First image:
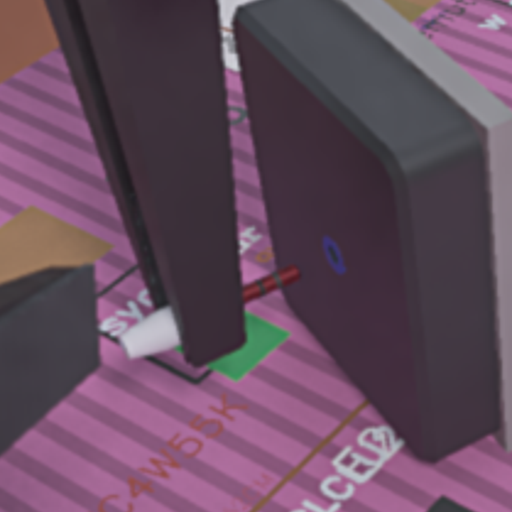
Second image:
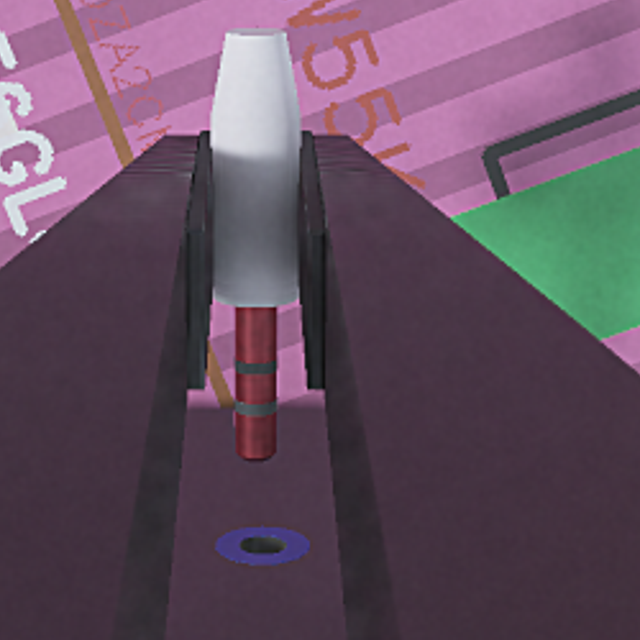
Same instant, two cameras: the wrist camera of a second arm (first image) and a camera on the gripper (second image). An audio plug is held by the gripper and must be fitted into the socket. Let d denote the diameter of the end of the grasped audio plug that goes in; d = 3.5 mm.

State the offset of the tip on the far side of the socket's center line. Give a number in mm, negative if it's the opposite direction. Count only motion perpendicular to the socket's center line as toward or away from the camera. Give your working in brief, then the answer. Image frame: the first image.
The first image: tip at [297, 271], socket at [333, 255]
The second image: tip at [255, 456], socket at [262, 545]
Let g be the gap along the axis, d the offset away from the first image's camera, and s the offset downward in the first image
s ≈ 0.1 mm
In the first image it looks 7.5 mm out along the axis: 0.95 g + 0.3 d = 7.5
In the second image it looks -0.6 mm across the axis (right is positive): 0.73 d - 0.68 s = -0.6
Solving: g = 8.1 mm, d = -0.7 mm
Final answer: -0.7
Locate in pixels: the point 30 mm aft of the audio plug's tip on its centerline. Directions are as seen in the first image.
[153, 334]
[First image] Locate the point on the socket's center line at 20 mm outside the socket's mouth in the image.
[240, 296]
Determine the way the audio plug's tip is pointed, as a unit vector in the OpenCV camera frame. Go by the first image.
[0.82, -0.40, 0.41]
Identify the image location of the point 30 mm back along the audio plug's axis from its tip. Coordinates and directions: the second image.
[256, 103]
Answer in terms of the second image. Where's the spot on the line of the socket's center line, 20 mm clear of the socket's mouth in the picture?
[263, 318]
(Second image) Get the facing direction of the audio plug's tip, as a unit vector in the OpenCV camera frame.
[0.00, 0.98, 0.22]
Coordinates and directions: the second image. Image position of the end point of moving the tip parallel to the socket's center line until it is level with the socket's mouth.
[255, 547]
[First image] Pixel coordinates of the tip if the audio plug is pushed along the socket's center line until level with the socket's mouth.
[334, 255]
